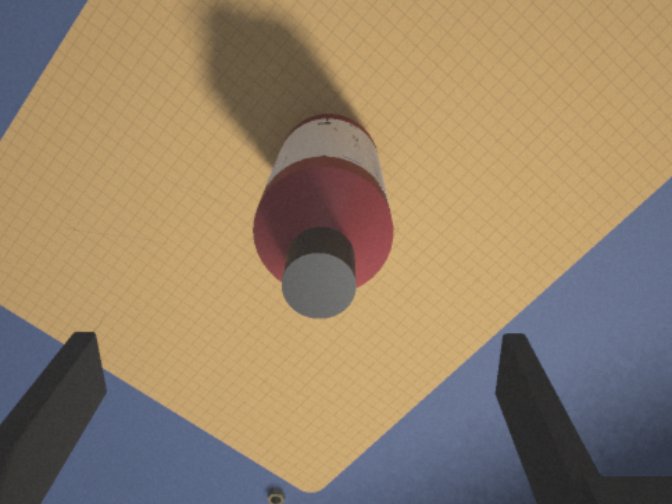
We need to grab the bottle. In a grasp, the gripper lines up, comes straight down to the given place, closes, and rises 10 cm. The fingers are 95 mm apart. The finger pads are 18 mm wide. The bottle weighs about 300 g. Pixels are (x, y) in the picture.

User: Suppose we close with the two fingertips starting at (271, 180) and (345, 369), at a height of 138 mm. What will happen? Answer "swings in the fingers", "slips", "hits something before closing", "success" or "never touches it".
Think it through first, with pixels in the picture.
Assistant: Way in: clear.
The fingers overlap it by 26 mm from their tips.
Width at the pads: 29 mm
Once gripped, the pads press on it head-on.
Weight: about 300 g
Center of mass: (326, 198), 7 mm horizontally from the middle of where it's gripped
The pads can hold that.
Answer: success
